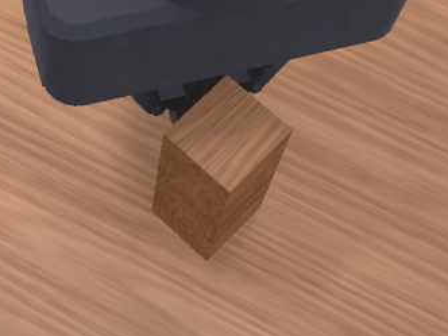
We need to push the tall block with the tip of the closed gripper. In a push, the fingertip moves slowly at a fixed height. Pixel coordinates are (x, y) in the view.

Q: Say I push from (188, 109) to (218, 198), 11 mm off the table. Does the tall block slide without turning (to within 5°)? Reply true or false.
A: false
